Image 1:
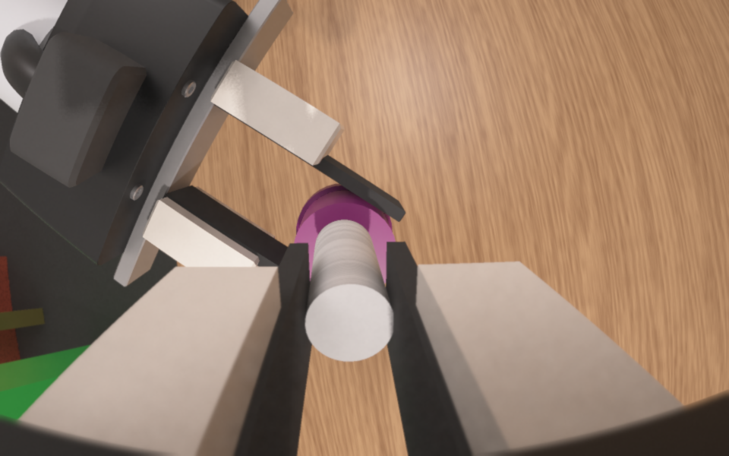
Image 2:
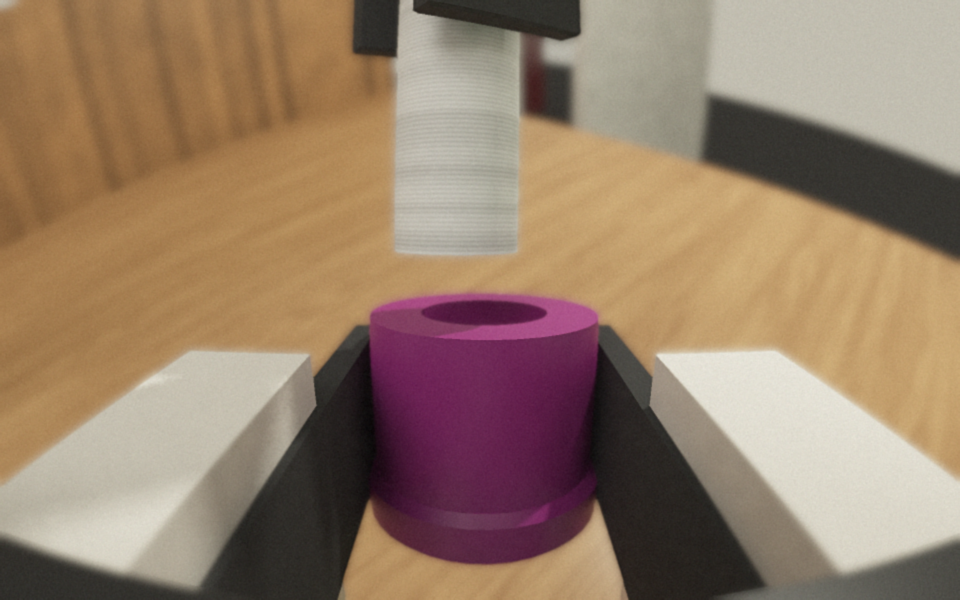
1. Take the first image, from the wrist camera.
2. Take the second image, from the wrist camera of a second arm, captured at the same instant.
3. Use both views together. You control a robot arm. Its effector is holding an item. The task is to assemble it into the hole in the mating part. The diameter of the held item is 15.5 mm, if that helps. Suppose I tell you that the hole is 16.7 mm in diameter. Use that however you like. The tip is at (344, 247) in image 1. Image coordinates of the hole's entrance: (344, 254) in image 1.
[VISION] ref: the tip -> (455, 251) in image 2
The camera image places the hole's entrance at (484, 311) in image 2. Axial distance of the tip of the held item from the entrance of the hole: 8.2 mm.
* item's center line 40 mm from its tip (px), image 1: (349, 320)
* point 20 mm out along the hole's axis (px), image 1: (345, 280)
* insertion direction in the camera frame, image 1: [-0.06, -0.26, 0.96]
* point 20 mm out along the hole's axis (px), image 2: (485, 158)
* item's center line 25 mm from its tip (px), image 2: (458, 55)
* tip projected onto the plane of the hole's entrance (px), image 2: (455, 315)
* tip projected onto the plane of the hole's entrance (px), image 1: (343, 239)

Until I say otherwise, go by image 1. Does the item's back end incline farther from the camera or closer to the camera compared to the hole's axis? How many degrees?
farther, 1 degree

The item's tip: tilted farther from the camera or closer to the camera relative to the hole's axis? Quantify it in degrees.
closer, 1 degree

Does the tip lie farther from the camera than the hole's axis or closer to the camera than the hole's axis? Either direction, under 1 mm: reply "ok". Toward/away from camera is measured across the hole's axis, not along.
closer

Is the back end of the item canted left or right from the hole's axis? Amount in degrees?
right, 1 degree

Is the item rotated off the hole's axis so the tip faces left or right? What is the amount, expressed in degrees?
left, 1 degree
